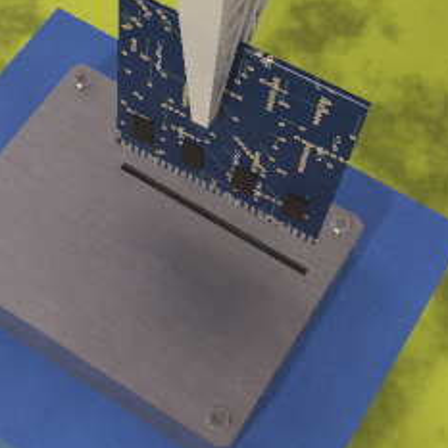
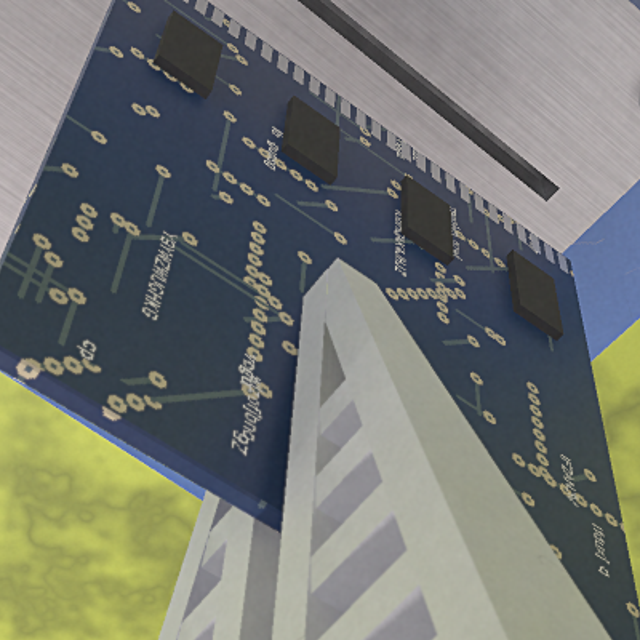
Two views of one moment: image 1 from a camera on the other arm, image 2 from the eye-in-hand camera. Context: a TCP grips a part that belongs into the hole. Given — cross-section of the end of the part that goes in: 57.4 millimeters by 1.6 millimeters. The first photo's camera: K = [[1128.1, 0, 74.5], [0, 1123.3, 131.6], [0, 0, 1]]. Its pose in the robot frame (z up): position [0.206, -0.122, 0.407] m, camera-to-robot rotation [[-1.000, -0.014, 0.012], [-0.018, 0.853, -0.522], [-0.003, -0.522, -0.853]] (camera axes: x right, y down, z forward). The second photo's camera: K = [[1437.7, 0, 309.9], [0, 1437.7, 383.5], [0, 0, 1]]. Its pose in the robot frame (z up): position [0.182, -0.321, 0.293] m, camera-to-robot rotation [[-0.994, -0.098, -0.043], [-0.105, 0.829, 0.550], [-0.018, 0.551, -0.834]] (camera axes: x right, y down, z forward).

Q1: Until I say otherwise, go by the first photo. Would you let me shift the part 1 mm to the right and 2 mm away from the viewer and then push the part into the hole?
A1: No. Tilt the part's rear end 3 deg away from the viewer, pivoting on its leading end. Roll it 3 deg clockwise, as seen from its rear end. Then make that move, and guide it straight in.

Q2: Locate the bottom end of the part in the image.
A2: (214, 190)

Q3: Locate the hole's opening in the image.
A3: (211, 217)

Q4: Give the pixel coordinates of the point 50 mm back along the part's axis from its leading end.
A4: (232, 90)

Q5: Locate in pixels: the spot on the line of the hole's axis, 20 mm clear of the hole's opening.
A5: (219, 181)

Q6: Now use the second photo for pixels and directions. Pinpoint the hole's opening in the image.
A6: (372, 47)

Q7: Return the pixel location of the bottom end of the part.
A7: (362, 119)

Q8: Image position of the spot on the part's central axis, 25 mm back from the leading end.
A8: (357, 237)

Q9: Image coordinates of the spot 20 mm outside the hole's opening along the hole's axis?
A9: (375, 116)

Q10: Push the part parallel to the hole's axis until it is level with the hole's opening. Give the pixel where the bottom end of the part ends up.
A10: (360, 58)

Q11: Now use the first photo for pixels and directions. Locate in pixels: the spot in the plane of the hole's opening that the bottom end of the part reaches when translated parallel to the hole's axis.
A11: (207, 221)
